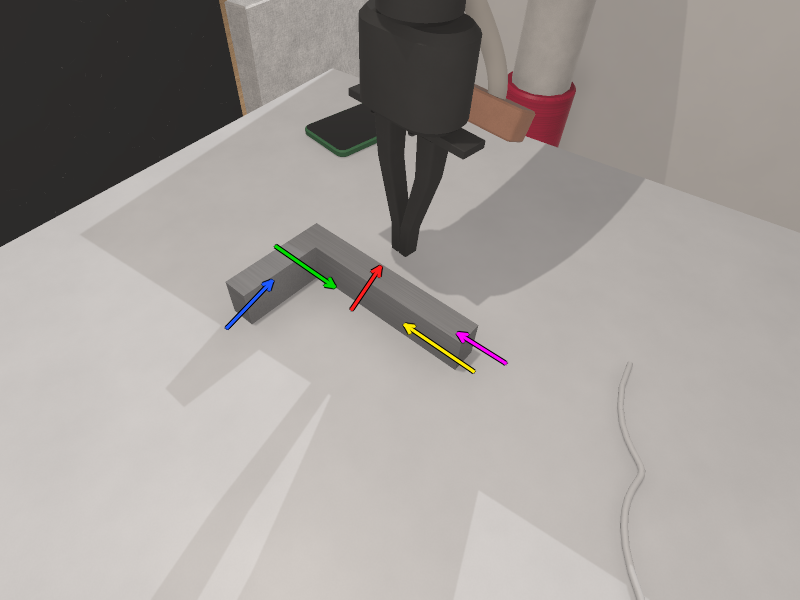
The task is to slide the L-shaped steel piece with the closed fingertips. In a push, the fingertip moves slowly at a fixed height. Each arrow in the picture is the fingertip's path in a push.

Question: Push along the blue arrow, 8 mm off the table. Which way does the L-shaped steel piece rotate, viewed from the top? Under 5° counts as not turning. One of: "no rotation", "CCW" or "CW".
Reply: CW

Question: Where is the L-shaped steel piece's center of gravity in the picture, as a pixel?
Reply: [348, 287]
